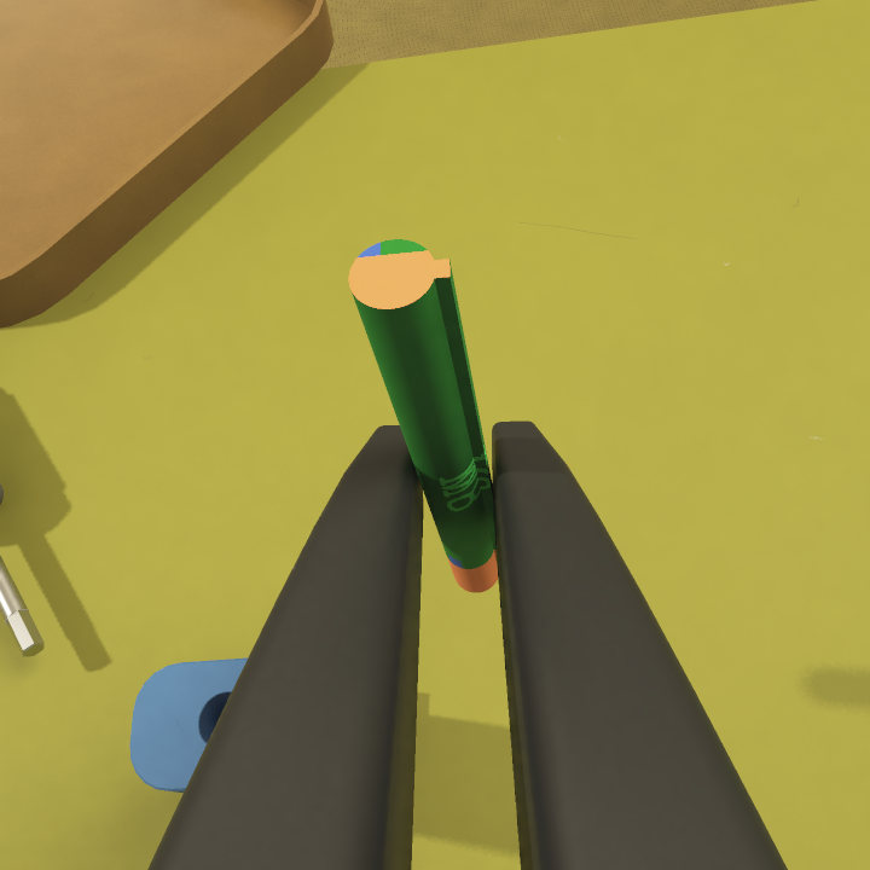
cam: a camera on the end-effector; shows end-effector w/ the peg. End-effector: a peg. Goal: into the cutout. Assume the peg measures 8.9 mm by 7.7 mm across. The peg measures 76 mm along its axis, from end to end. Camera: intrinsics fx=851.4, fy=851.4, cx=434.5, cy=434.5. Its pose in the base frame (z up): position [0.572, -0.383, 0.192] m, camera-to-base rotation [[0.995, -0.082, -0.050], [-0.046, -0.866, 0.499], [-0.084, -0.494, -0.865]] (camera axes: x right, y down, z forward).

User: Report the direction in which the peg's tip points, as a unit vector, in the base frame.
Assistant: [0.06, 0.01, -1.00]
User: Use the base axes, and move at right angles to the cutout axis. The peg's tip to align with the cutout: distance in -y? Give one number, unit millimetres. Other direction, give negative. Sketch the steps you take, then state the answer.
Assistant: Move right ≈ -40.2 mm, along [1.00, -0.05, 0.00]
Move down in the image ≈ 22.9 mm, along [-0.05, -1.00, -0.08]
y: -40.2 × -0.05 + 22.9 × -1.0 = -20.9 mm
Final answer: +20.9
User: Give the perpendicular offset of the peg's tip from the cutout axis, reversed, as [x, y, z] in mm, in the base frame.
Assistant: [-41.4, -20.7, -1.6]
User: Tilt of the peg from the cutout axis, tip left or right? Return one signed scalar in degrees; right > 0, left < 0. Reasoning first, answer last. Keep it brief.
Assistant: Tip at [476, 570]
50 mm back along its center line: [433, 420]
If it were straight, that would be at [460, 444]
The difference has a component of 26.7 px left
At about 8.9 px/mm, that's 26.7 / 8.9 = 3.0 mm
Its rear end leans asin(3.0 / 50) = 3° that way, so its tip points right
Final answer: +3
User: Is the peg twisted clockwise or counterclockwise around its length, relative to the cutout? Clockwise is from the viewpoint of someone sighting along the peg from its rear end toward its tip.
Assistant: clockwise
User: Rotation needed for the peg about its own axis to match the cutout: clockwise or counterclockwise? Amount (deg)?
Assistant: counterclockwise, 2°
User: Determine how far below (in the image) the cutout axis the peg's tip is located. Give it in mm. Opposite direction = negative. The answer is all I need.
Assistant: -22.9
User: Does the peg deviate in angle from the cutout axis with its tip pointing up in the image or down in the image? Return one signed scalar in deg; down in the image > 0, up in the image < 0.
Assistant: +4
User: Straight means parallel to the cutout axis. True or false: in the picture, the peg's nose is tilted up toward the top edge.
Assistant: False
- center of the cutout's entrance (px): [226, 720]
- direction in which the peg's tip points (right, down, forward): [0.14, 0.48, 0.87]
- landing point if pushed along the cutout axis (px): [477, 574]
